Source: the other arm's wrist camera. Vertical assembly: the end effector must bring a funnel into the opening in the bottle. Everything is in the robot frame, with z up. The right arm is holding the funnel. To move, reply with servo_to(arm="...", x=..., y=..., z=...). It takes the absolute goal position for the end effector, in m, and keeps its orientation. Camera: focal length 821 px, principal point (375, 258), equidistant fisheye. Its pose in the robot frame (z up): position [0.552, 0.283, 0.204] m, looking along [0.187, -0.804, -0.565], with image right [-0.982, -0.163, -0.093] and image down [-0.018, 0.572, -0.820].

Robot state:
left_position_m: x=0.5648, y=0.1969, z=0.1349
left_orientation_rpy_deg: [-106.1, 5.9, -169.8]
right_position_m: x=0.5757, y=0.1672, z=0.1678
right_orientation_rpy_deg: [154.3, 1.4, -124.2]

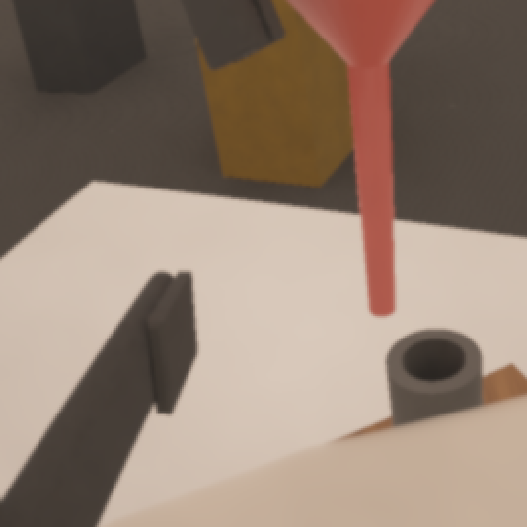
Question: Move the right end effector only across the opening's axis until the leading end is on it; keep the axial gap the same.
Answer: servo_to(arm="right", x=0.5684, y=0.1565, z=0.1678)

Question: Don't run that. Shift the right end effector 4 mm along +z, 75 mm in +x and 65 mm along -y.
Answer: servo_to(arm="right", x=0.6507, y=0.1022, z=0.1718)
